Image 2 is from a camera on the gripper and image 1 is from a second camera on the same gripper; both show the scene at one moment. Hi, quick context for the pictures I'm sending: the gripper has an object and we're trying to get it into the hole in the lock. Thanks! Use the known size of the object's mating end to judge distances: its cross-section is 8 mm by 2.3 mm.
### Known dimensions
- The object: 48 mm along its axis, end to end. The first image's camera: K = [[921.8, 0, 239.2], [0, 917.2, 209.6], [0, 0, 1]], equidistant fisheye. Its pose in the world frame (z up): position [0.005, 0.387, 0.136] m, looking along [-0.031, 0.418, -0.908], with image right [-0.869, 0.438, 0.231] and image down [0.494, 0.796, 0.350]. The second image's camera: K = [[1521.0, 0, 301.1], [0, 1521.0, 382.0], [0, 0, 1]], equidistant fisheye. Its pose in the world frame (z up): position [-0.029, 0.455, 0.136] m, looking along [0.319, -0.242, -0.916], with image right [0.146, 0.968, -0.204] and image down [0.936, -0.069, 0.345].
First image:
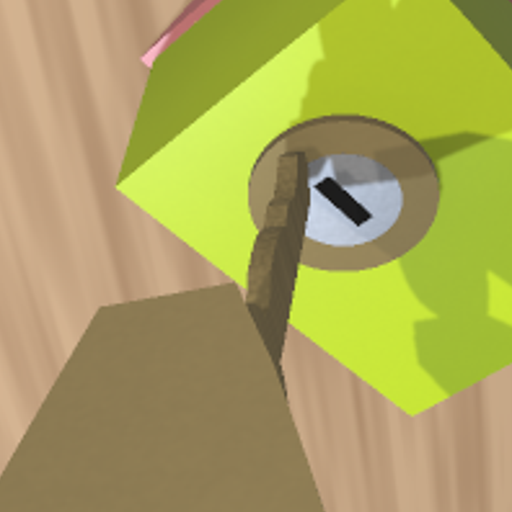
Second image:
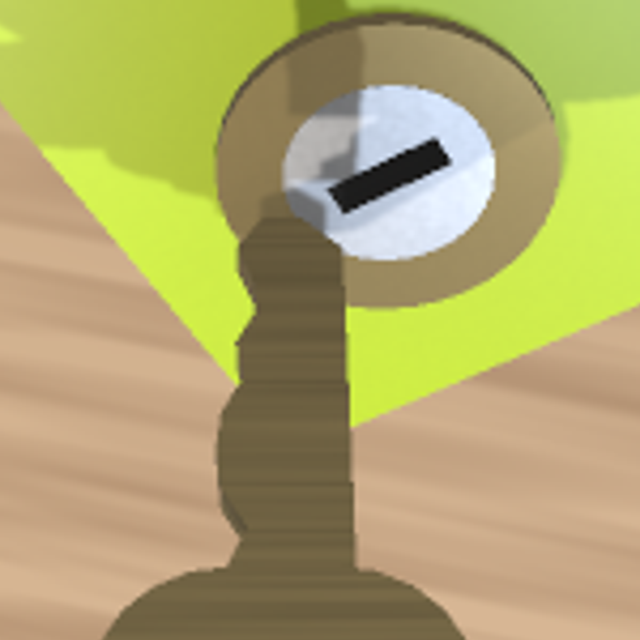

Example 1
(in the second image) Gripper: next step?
Swing the object's back end 6 degrees towards the camera, pivoting on its leading end. Roll it 31 degrees counterclockwise, as seen from its back end. Move the object 7.3 mm right and 3.8 mm towards the camera. Then guide it straight in.
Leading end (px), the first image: (296, 160)
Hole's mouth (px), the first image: (343, 201)
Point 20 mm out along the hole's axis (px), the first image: (345, 321)
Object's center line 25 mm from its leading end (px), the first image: (263, 318)
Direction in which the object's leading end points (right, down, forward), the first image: [0.17, -0.64, 0.75]
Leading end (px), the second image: (281, 229)
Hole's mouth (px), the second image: (389, 175)
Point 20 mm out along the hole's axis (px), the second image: (408, 380)
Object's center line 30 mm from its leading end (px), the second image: (283, 606)
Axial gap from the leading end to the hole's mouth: 0.3 mm
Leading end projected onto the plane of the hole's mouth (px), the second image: (281, 226)
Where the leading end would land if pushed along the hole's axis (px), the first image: (296, 159)

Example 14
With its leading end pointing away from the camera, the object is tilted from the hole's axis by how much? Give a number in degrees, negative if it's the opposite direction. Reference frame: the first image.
-1

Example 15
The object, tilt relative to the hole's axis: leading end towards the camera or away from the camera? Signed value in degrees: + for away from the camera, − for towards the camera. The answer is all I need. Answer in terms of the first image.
-1

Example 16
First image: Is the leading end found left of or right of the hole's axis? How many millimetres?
Left, 5.5 mm

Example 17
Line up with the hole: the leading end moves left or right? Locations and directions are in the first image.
Right
